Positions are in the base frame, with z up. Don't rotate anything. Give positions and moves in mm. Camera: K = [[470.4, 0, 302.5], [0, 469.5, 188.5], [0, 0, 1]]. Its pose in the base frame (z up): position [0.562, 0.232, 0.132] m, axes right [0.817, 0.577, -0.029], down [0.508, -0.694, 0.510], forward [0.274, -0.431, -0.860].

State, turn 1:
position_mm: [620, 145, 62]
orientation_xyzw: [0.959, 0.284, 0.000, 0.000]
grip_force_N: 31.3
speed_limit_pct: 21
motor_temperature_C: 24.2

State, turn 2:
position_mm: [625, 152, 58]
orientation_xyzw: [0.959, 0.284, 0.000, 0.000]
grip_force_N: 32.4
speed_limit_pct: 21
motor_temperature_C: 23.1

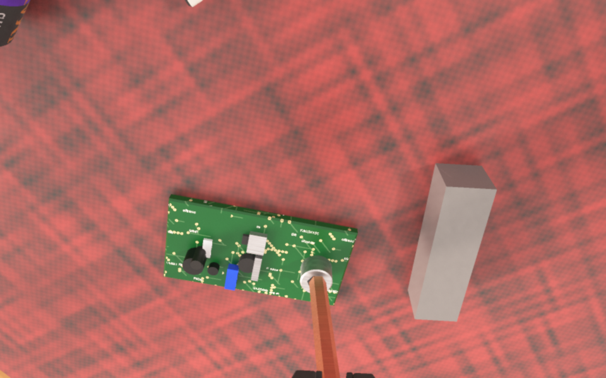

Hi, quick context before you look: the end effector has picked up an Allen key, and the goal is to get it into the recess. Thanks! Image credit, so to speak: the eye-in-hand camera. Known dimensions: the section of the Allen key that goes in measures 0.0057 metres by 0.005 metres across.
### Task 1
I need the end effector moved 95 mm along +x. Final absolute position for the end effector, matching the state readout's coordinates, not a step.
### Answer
[720, 152, 58]

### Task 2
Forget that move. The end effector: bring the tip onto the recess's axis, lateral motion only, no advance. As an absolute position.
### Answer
[626, 150, 58]

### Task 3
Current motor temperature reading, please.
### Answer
23.1 C
